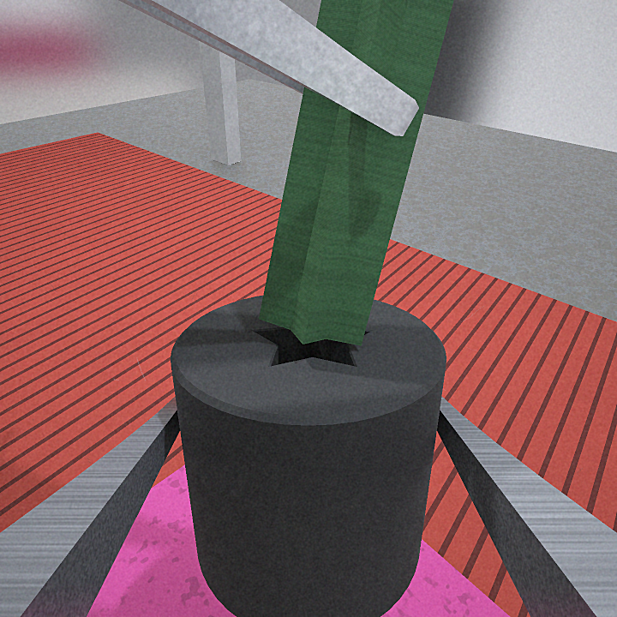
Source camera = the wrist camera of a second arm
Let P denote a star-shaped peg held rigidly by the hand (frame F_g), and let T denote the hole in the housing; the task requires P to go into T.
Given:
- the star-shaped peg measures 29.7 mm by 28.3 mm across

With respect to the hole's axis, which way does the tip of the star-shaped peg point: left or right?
Left

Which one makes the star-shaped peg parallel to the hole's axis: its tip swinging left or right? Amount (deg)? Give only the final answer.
12 deg right

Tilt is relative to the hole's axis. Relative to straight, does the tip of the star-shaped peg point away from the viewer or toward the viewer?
toward

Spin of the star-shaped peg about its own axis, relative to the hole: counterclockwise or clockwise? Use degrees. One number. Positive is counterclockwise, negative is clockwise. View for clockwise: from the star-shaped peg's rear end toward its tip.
26

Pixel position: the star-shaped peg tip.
(311, 327)

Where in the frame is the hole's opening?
(312, 339)

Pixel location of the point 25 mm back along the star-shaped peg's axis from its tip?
(331, 242)

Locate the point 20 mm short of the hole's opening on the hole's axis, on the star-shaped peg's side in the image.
(312, 274)

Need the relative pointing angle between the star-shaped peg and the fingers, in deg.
74

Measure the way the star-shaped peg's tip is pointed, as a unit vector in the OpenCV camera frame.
[-0.21, 0.94, 0.27]

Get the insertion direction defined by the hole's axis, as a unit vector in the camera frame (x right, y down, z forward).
[0.00, 0.92, 0.39]

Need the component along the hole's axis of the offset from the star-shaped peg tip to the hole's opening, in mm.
3.9

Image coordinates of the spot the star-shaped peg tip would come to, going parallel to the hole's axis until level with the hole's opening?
(311, 339)

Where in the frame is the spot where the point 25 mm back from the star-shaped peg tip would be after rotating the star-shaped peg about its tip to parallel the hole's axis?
(312, 242)

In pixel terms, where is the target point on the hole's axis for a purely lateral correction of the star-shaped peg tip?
(312, 327)
